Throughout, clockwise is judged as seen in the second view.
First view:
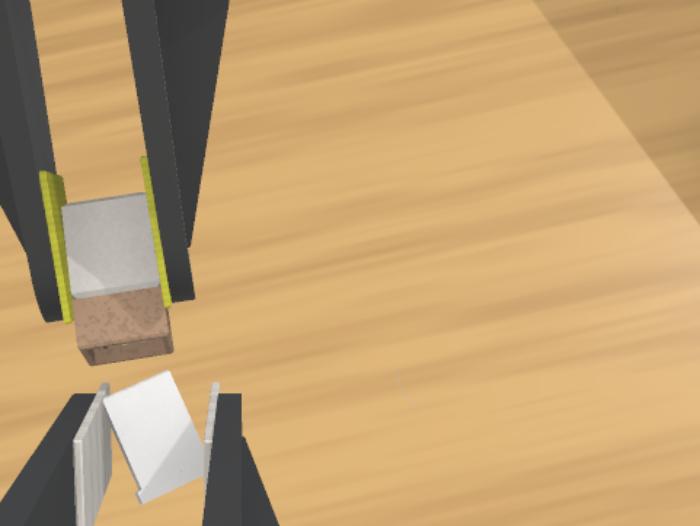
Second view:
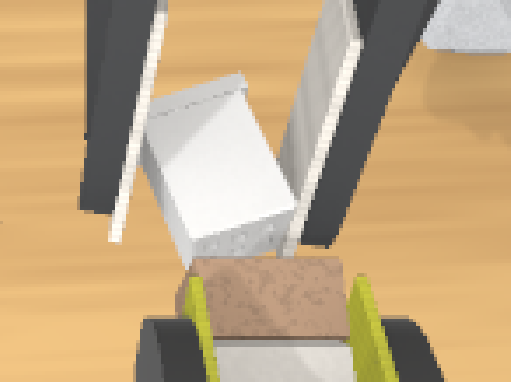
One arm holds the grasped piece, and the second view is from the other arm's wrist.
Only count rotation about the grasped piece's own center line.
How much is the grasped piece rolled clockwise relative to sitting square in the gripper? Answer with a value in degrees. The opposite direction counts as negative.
-10
